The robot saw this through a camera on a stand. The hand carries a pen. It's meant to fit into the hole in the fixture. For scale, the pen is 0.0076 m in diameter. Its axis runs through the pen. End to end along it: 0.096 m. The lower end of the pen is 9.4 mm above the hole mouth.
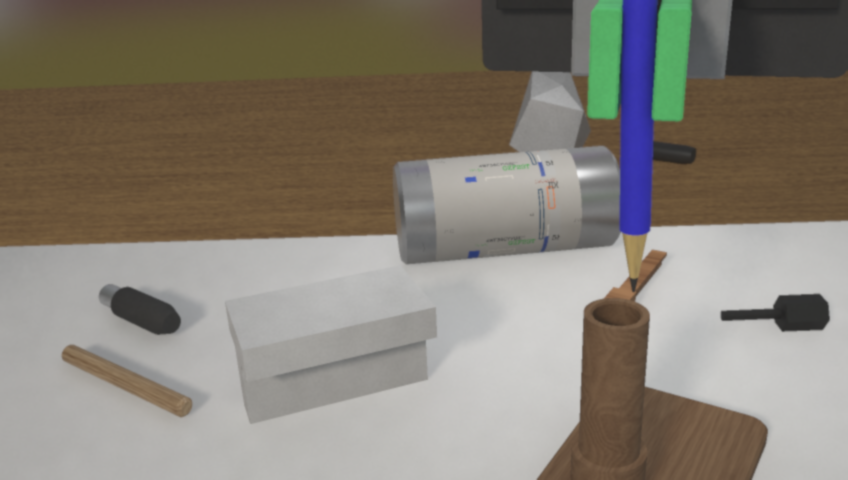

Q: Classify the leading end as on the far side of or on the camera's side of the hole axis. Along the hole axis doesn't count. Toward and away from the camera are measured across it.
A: camera's side
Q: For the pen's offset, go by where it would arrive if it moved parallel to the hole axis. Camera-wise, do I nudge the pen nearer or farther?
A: farther
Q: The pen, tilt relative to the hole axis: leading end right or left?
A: right
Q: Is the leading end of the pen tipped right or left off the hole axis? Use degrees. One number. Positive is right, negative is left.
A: +2
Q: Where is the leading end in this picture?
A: (633, 291)
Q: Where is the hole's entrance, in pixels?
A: (616, 313)
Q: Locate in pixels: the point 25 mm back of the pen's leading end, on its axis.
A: (635, 201)
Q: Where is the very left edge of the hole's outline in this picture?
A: (592, 311)
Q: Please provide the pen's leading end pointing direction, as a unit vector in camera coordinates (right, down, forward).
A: [0.08, 0.91, 0.40]
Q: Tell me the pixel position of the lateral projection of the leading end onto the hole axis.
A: (618, 281)
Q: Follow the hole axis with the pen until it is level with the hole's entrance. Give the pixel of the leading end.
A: (631, 323)
